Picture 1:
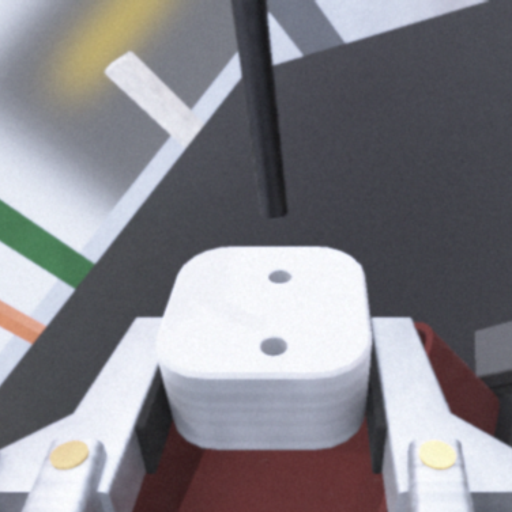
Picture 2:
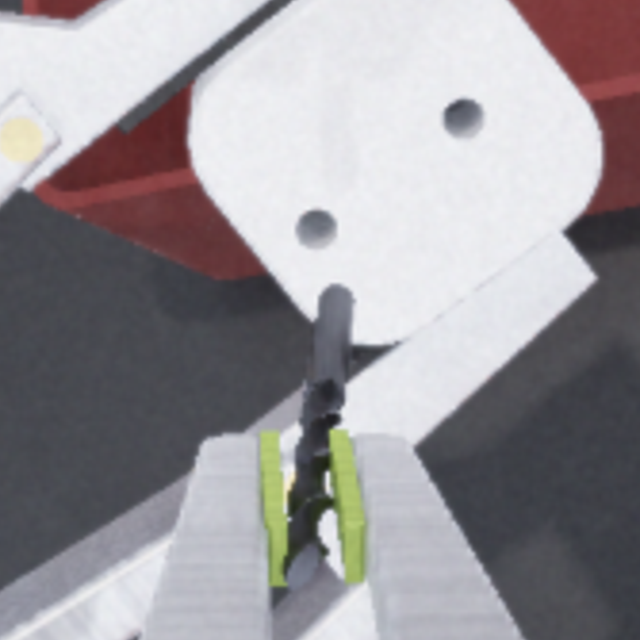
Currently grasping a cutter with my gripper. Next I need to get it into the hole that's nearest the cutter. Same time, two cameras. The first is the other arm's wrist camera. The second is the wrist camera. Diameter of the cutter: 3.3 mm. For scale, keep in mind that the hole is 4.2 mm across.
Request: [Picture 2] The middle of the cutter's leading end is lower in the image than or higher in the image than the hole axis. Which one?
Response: Lower
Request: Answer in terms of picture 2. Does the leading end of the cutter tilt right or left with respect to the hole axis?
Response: Right
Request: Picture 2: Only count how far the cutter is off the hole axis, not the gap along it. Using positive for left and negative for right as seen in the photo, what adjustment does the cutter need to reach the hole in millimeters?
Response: +0.8 mm
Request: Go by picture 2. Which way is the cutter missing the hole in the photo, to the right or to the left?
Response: It's missing it to the right.
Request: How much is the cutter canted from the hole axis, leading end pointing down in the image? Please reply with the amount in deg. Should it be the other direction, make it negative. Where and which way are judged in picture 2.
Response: 0
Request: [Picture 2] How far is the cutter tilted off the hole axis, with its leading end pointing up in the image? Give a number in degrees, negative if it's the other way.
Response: 0
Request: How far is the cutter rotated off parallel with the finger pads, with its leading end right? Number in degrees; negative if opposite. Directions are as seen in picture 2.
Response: 5
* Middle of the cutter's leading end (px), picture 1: (274, 214)
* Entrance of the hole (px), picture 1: (274, 345)
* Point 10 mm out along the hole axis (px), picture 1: (270, 290)
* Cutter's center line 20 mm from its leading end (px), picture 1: (252, 33)
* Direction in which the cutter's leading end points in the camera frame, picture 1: [0.05, 0.72, 0.69]
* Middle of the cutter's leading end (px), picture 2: (336, 300)
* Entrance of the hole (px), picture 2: (316, 230)
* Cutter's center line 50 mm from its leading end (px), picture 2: (309, 517)
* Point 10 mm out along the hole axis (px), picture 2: (321, 256)
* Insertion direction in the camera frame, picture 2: [0.03, -0.17, 0.99]
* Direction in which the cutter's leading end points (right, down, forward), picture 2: [0.12, -0.18, 0.98]
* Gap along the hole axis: 21.5 mm
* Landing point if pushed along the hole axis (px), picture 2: (324, 238)
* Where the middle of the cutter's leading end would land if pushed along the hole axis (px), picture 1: (281, 345)
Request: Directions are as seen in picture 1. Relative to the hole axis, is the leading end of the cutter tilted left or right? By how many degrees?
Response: Right, 3°
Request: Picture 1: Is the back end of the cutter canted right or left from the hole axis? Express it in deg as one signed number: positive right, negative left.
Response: -3
